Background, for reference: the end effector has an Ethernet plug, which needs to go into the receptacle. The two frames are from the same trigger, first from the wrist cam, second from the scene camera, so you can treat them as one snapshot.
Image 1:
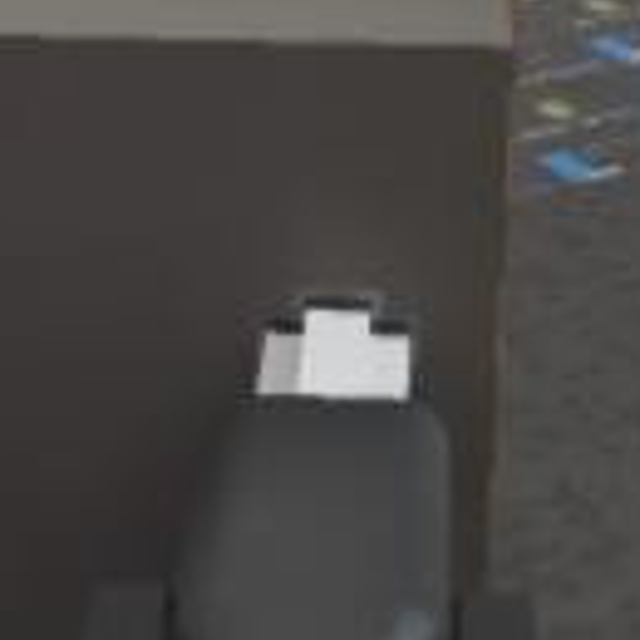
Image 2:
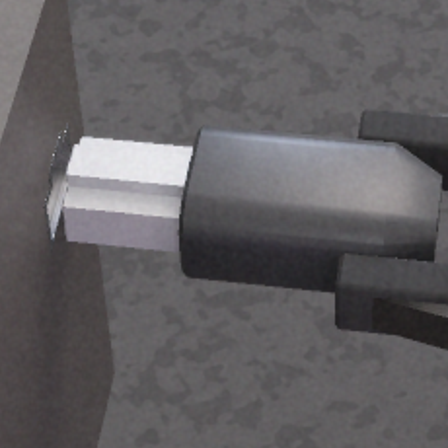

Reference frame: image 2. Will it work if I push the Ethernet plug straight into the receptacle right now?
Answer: Yes. It's lined up and straight, so guide it straight in.
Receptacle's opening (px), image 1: (337, 358)
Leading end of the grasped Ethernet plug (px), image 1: (337, 368)
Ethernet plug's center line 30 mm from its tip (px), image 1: (317, 593)
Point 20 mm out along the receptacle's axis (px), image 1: (326, 495)
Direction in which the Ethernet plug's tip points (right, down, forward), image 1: [0.02, -0.47, 0.88]
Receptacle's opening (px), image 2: (59, 187)
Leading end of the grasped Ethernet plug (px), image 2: (73, 188)
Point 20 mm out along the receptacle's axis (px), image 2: (217, 203)
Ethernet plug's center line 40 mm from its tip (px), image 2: (392, 220)
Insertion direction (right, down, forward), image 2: [-0.99, -0.09, 0.11]
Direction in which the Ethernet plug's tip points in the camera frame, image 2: [-0.99, -0.10, 0.11]
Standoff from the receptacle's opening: 1.7 mm
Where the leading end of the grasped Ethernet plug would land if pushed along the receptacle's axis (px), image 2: (59, 187)
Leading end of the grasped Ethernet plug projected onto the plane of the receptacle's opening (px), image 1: (338, 357)

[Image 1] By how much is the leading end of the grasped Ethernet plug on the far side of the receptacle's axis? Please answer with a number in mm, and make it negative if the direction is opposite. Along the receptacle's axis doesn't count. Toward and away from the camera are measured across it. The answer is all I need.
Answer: -0.1

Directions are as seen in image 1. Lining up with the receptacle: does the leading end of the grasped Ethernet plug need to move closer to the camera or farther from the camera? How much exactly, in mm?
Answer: Farther, 0.1 mm
